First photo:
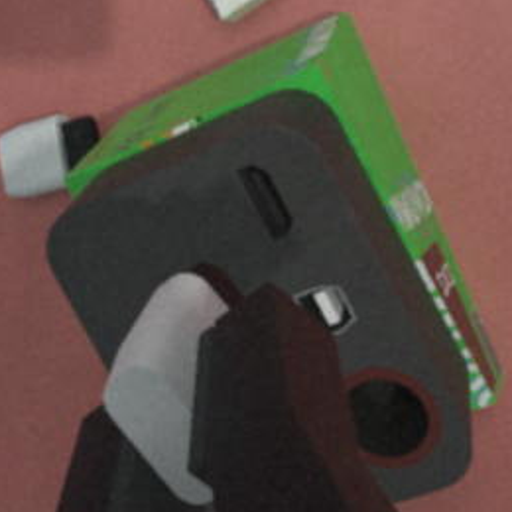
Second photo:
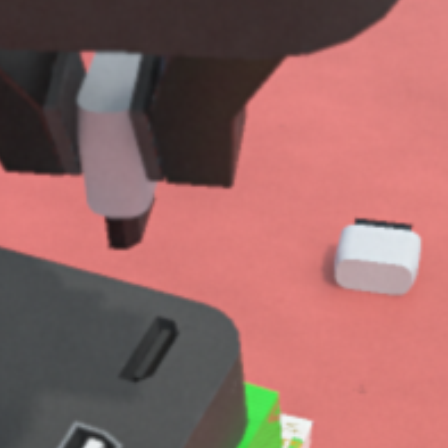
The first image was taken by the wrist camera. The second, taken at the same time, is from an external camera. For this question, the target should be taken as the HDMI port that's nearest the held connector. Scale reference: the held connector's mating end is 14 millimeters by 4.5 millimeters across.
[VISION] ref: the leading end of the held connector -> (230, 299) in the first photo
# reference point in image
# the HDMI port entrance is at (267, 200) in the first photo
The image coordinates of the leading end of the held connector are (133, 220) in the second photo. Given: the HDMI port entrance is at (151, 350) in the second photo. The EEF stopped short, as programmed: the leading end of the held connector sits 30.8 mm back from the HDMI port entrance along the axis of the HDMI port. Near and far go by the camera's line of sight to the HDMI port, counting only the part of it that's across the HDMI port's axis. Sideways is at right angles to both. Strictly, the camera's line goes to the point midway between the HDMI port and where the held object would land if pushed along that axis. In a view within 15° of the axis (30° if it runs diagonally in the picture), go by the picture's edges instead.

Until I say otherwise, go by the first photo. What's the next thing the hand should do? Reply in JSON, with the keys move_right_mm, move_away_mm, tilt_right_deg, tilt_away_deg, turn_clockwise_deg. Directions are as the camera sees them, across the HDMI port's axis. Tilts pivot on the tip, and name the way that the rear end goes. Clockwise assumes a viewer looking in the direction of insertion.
{"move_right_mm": -0.7, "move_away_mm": 0.4, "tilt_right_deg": 1, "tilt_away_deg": 2, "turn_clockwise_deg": 14}
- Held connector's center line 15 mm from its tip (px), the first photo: (201, 362)
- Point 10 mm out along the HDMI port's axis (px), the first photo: (255, 228)
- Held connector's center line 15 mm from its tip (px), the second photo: (125, 145)
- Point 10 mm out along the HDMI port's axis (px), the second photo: (145, 309)
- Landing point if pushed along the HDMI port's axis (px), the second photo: (155, 352)
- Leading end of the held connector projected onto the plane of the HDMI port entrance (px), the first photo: (271, 200)
